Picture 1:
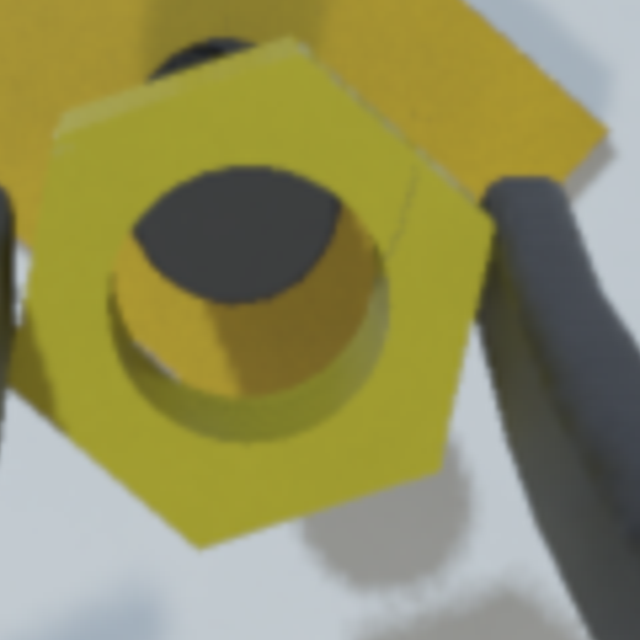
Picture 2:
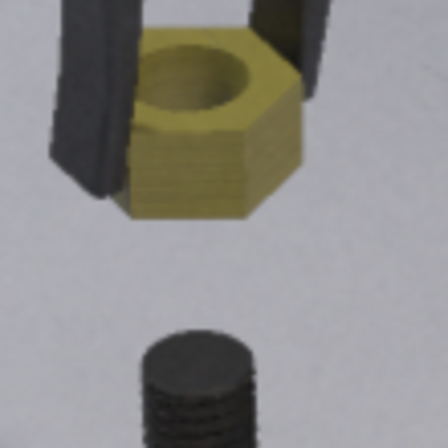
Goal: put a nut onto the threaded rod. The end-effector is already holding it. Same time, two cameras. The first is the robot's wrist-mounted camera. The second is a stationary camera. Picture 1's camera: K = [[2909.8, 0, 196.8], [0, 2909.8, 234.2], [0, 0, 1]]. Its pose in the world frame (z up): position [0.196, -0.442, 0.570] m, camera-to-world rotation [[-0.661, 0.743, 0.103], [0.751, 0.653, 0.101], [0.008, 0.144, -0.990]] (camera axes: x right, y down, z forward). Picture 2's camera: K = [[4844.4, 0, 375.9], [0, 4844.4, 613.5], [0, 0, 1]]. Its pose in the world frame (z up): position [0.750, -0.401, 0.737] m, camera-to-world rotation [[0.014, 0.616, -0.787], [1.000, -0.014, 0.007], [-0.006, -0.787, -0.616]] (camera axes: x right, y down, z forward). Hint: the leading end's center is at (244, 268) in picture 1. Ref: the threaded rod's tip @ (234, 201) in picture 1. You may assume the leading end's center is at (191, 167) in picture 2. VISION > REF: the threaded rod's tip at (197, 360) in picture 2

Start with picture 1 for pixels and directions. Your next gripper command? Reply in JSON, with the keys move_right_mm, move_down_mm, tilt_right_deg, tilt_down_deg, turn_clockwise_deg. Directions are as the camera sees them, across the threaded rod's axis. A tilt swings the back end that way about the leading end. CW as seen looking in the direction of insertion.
{"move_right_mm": 0.0, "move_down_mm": -0.1, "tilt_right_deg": 0, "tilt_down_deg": 0, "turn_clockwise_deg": 0}
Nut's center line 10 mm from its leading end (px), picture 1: (247, 295)
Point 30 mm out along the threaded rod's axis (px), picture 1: (243, 265)
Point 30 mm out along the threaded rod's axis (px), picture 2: (190, 172)
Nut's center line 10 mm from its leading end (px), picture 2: (188, 101)
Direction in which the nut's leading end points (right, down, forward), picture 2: [0.01, 0.79, 0.62]
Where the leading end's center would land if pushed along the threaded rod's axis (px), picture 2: (197, 360)
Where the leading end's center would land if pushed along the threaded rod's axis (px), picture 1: (234, 202)

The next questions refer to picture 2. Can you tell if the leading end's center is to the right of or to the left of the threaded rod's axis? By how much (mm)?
0.0 mm
